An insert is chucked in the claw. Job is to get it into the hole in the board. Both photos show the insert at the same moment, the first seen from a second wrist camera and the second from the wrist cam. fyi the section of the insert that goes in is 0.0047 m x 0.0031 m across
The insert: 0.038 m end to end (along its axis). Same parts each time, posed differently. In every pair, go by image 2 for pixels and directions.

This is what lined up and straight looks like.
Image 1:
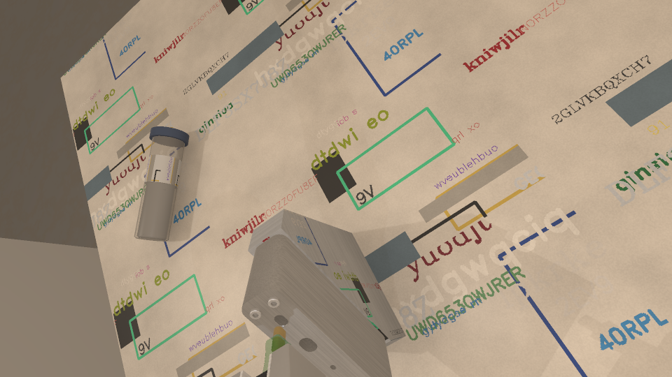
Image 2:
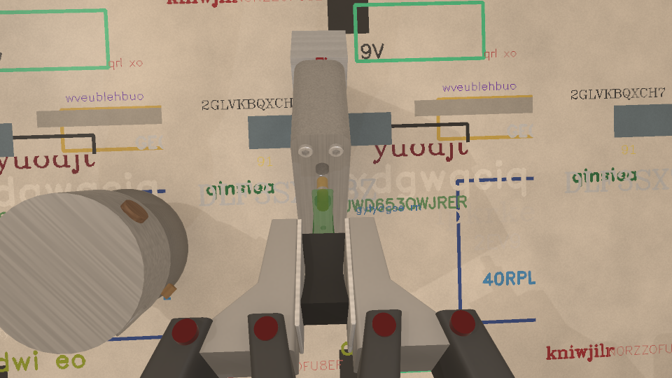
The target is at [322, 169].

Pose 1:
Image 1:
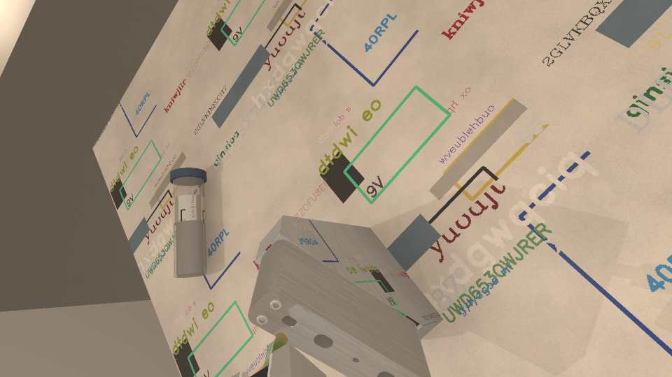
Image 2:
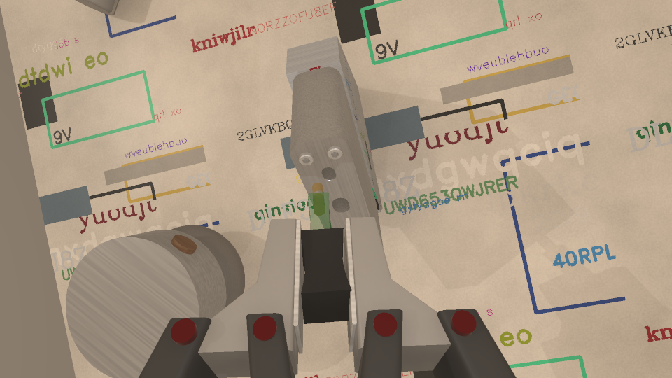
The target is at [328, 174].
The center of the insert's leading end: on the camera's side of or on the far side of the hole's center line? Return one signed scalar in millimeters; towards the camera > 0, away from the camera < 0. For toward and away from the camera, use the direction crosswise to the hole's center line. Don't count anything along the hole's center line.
-0.8

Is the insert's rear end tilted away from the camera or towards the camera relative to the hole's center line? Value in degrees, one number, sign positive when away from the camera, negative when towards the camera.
-6

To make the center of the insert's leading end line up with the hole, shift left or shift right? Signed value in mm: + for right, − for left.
3.4

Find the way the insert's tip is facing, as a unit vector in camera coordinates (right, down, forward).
[-0.08, -0.67, 0.74]

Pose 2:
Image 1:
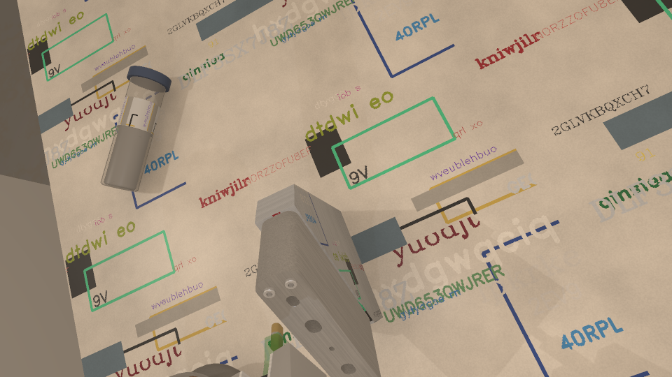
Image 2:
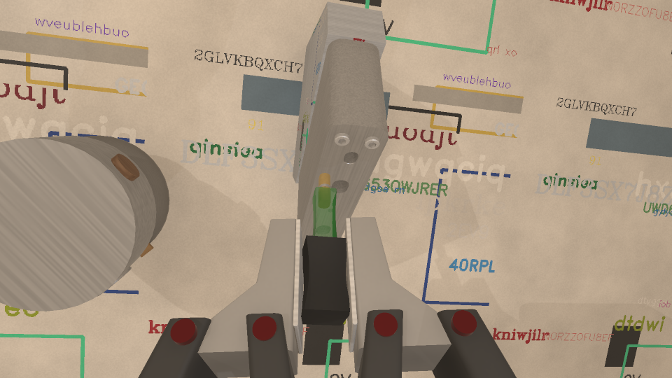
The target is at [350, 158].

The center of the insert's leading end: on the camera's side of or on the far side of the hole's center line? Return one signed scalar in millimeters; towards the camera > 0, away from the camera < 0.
-0.7

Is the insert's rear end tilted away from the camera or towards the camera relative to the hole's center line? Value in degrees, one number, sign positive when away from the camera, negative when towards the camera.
0

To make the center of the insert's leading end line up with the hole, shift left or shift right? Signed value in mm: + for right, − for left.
7.5

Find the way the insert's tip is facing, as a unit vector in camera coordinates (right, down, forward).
[-0.01, -0.84, 0.54]
